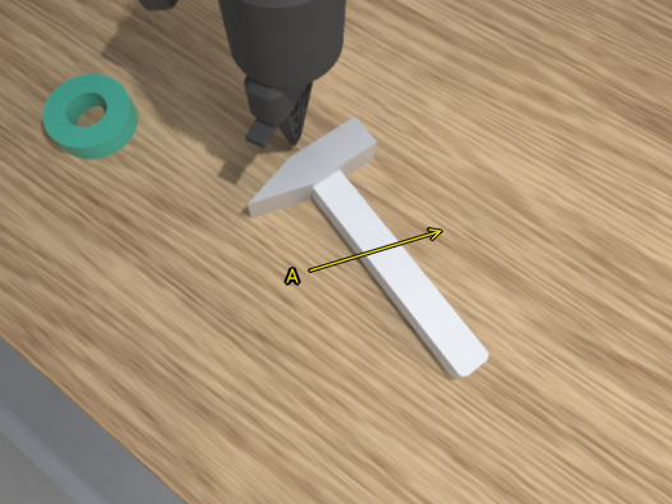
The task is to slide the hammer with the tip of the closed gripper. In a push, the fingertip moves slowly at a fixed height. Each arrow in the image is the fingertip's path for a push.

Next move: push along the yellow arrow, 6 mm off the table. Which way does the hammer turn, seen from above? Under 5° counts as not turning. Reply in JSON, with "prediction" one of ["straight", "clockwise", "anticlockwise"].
{"prediction": "anticlockwise"}
